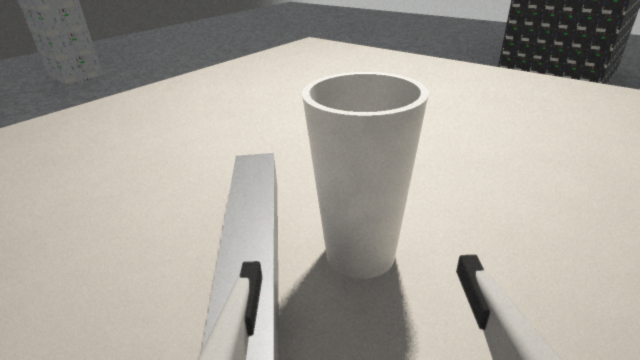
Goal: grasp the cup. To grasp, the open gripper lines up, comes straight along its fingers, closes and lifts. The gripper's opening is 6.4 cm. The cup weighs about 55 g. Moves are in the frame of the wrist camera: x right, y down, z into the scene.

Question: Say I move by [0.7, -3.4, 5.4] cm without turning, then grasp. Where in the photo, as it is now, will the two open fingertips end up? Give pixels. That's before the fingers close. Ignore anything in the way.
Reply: [294, 169] and [432, 164]

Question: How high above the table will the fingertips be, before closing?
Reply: 7.9 cm

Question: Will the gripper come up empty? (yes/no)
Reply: yes
